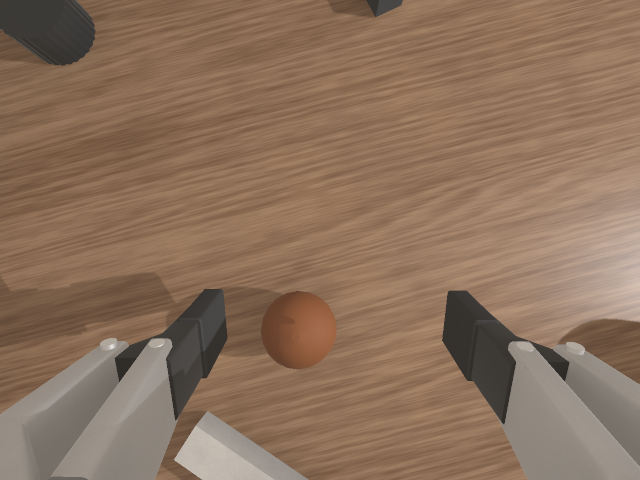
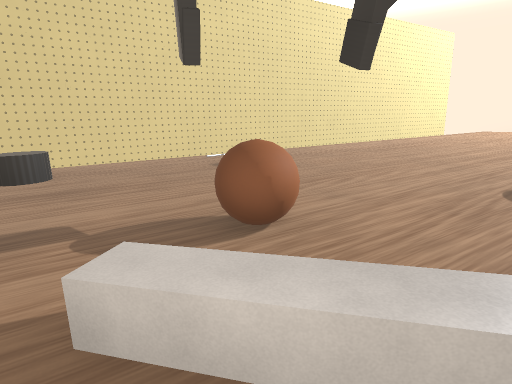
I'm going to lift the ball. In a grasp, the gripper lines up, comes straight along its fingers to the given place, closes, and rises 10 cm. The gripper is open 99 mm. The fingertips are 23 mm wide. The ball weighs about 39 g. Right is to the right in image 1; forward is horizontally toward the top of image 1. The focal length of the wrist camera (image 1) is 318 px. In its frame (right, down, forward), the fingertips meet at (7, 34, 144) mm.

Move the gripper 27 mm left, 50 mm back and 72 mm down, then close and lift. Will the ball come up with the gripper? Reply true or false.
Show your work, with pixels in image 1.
Open fingertips: (217, 374) and (365, 376)
Their height above the table: 22 mm
Way in: clear.
The fingers overlap it by 9 mm from their tips.
They meet a corner or a slope.
That's too steep for friction to hold.
Answer: false

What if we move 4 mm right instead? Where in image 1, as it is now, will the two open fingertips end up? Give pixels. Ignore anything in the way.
(235, 314) and (454, 316)
